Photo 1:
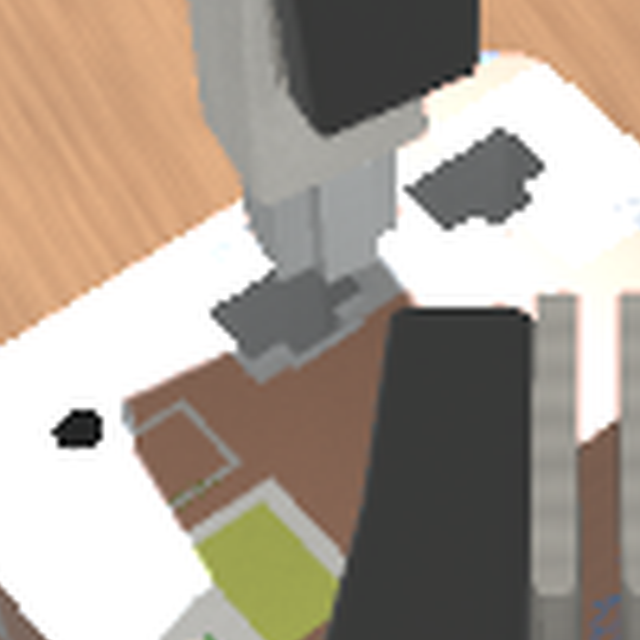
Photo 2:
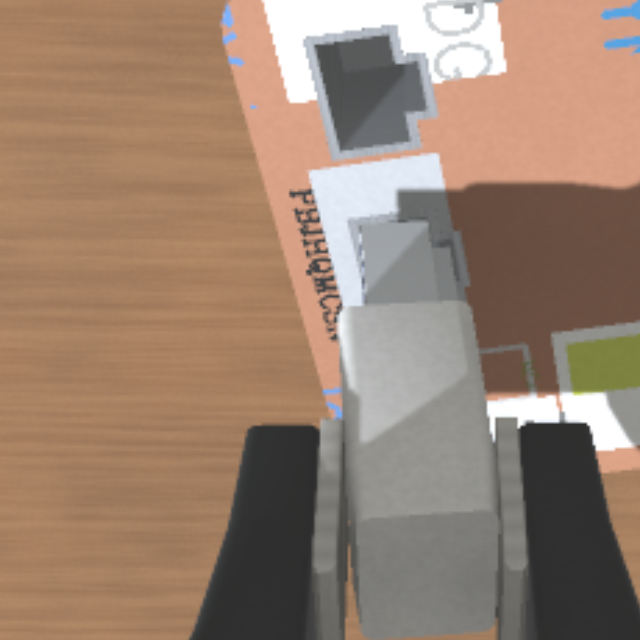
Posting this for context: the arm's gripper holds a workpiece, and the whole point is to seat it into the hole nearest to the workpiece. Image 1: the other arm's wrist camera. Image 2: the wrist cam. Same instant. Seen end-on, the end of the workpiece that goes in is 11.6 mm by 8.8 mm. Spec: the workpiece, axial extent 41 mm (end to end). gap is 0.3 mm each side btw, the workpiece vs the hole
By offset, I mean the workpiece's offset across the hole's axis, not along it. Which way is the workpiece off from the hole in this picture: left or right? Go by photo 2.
left
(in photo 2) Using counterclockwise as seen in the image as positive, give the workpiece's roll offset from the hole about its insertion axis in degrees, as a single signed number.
-9
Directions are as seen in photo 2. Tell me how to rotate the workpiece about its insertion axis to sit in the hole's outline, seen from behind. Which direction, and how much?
Counterclockwise, 9 degrees
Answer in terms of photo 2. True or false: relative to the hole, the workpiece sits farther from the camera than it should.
False
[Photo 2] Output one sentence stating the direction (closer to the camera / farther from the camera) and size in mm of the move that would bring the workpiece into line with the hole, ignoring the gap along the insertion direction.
Move it 5 mm farther from the camera.
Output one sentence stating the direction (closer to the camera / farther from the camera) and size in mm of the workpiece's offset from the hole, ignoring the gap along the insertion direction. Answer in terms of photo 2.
The workpiece is 5 mm closer to the camera.
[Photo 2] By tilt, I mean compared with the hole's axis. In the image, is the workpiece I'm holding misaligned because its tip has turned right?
No
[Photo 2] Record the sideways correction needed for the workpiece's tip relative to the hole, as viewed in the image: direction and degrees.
Right, 4°
